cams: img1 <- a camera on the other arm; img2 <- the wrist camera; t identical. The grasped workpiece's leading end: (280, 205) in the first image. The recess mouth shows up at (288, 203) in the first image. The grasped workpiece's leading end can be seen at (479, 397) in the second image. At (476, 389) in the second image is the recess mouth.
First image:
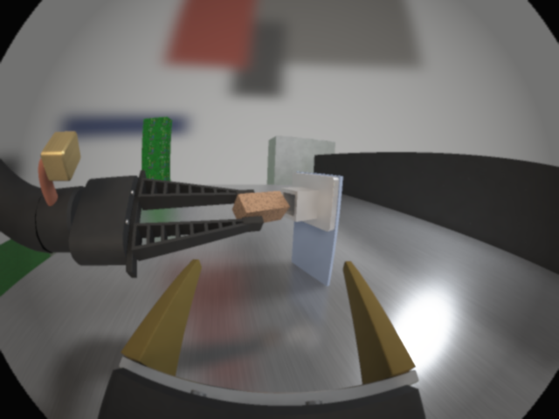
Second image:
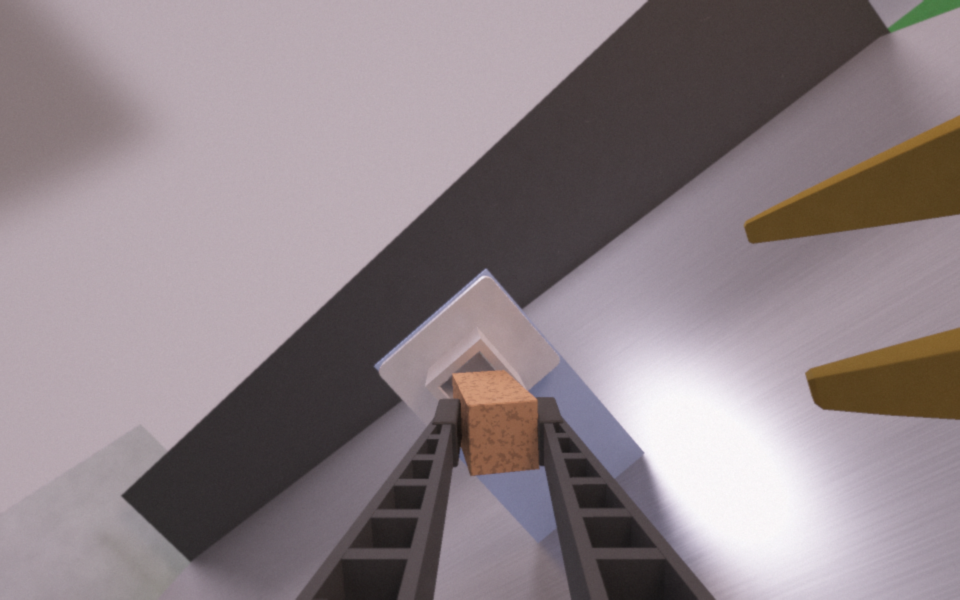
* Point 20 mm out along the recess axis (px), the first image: (273, 205)
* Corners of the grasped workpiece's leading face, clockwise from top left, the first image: (280, 191), (289, 206), (281, 219), (272, 204)
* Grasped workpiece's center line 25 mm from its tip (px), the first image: (262, 207)
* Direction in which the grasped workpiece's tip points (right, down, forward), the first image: [0.77, -0.10, 0.63]
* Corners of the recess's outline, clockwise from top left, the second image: (439, 387), (479, 352), (513, 391), (474, 424)
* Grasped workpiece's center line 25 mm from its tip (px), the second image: (489, 413)
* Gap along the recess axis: 10.3 mm
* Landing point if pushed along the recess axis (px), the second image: (478, 390)
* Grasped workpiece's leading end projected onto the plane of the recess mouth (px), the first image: (287, 204)
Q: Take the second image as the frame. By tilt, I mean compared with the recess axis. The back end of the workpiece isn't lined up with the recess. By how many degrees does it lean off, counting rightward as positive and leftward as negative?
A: +6°
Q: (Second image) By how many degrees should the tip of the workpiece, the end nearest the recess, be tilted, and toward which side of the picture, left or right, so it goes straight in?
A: 6° to the right
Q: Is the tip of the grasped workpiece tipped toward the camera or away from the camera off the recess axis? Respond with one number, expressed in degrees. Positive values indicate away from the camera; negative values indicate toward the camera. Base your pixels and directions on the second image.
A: 3
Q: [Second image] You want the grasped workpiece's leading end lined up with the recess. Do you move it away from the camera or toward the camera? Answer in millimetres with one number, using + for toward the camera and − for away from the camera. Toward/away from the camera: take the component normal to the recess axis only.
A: 0.9
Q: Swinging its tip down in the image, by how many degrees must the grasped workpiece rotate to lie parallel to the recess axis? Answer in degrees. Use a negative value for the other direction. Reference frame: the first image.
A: 2
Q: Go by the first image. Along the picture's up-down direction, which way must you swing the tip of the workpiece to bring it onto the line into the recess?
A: Downward
